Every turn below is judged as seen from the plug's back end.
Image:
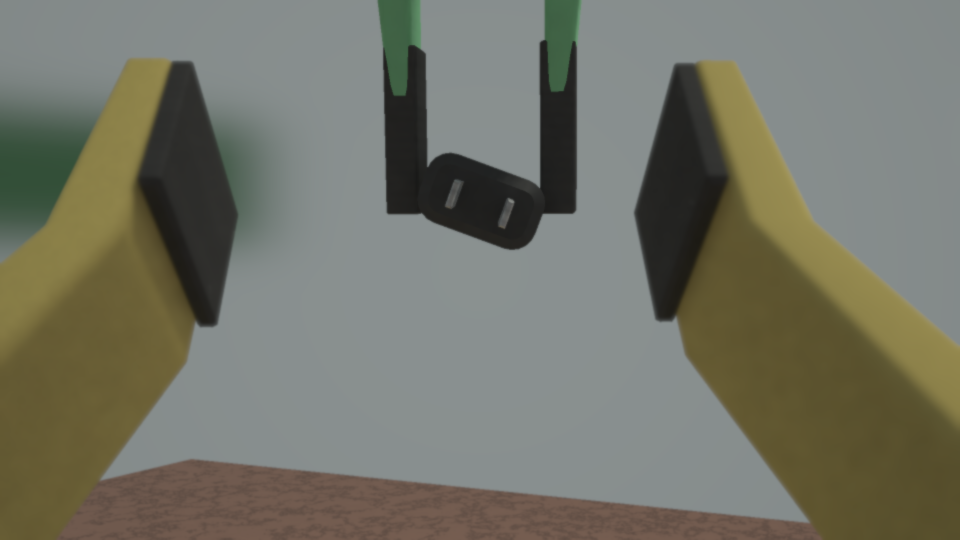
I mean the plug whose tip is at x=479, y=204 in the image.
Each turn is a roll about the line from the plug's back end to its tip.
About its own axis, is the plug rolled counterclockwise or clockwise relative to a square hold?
counterclockwise
